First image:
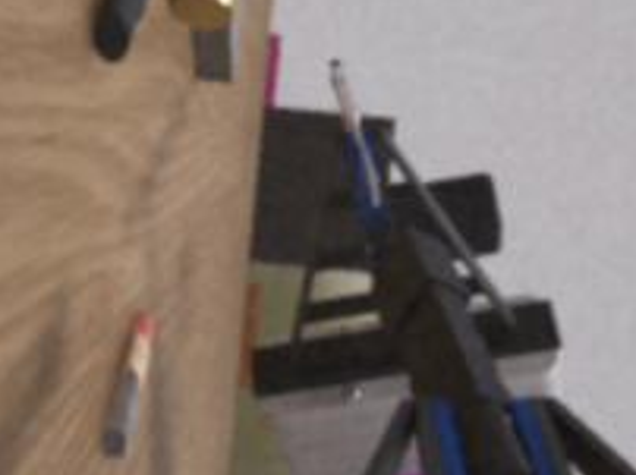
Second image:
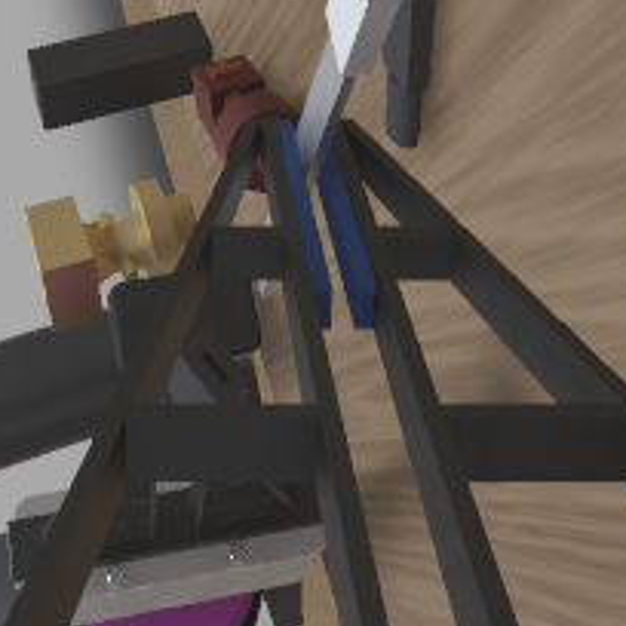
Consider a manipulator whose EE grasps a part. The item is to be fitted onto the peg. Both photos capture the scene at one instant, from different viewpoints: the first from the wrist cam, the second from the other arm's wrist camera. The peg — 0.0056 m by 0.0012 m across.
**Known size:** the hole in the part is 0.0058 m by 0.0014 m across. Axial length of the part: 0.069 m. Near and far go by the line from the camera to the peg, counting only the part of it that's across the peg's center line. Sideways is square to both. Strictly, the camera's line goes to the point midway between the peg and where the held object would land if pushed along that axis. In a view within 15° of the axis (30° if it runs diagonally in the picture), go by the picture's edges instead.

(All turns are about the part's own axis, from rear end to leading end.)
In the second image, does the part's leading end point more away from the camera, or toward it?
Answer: Toward
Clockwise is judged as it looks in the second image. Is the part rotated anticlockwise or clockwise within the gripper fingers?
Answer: Anticlockwise
